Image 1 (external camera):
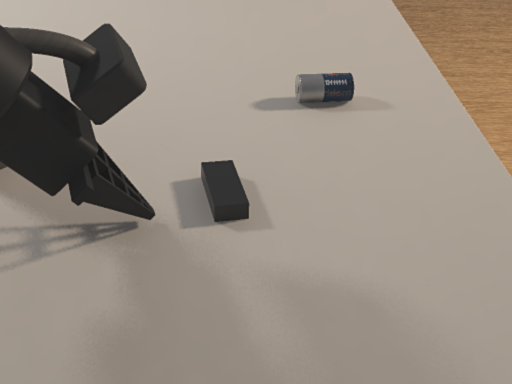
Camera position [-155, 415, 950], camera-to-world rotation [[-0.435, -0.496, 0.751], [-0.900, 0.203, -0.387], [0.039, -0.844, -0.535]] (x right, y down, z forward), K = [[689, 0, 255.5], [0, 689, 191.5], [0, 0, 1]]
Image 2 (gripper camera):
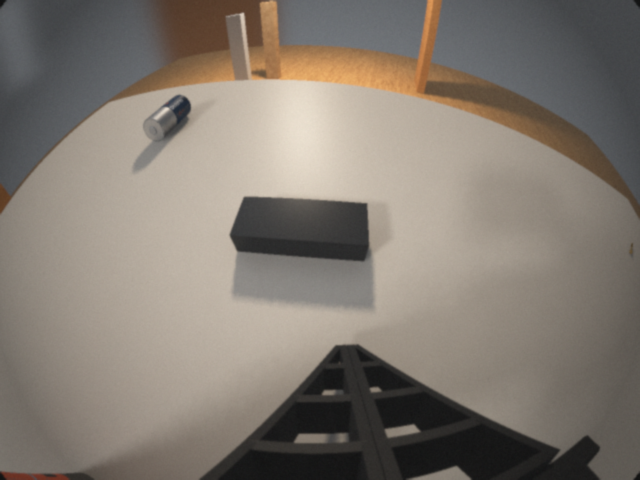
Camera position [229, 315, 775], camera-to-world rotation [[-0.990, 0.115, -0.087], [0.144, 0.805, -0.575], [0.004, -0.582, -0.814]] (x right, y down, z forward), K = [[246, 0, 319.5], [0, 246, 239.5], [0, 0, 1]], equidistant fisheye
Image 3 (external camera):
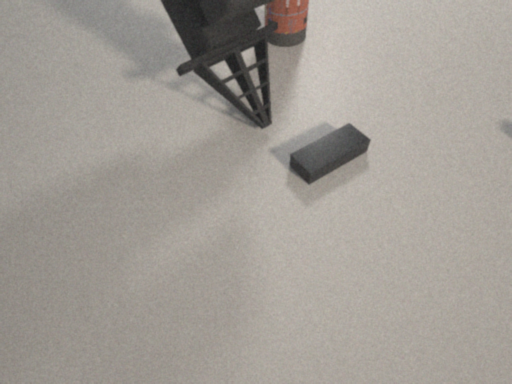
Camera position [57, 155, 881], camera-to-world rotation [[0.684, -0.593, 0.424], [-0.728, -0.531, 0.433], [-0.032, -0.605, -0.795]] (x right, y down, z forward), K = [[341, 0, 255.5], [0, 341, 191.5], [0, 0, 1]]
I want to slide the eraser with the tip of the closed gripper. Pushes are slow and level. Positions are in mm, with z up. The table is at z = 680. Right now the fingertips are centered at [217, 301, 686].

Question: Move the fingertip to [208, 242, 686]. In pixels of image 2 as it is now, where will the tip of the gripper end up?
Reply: [340, 220]

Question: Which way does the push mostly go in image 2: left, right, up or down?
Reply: up

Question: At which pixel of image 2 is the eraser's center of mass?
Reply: [301, 227]

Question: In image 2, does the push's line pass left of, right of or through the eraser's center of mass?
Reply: Right of it

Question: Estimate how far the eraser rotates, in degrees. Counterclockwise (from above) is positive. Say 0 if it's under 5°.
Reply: 29
